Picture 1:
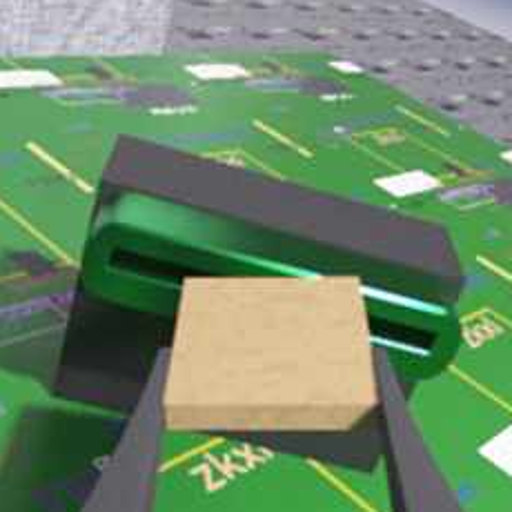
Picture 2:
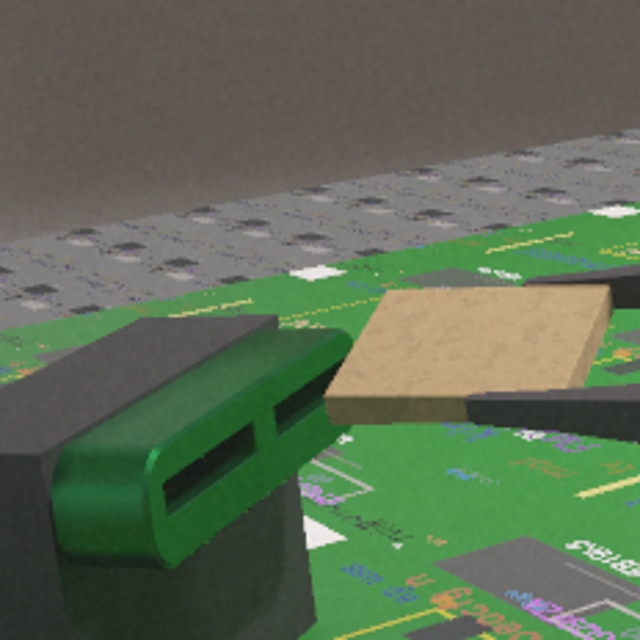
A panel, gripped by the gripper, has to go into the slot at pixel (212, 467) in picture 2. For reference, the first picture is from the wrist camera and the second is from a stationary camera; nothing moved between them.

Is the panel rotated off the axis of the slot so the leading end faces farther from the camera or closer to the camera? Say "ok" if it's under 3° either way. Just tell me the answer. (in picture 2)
ok
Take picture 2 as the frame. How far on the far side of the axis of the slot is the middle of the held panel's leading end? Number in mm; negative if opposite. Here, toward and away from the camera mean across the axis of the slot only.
+14
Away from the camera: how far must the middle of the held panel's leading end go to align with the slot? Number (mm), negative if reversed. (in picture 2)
-14
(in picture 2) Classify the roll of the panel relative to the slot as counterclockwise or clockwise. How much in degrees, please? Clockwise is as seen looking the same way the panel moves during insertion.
Counterclockwise, 17°
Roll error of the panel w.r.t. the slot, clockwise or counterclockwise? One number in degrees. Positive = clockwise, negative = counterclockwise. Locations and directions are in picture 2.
-17
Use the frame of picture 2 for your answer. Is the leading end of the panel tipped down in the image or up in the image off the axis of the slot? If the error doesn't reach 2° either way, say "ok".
ok
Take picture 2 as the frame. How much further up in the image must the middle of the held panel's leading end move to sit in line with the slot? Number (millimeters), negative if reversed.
-22
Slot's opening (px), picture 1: (183, 277)
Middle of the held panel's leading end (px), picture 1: (271, 289)
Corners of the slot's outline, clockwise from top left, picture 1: (111, 246), (259, 286), (252, 306), (106, 268)
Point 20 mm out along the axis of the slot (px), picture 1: (176, 316)
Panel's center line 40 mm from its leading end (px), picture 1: (271, 390)
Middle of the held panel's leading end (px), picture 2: (359, 354)
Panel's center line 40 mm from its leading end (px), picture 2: (549, 351)
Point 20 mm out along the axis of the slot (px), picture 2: (304, 468)
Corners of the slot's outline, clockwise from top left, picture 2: (163, 483), (253, 421), (257, 452), (168, 517)
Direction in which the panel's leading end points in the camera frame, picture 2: [-0.94, 0.01, 0.33]
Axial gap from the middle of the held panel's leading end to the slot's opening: 26 mm
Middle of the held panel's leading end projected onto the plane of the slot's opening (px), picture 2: (242, 356)
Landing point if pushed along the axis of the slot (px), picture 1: (271, 239)
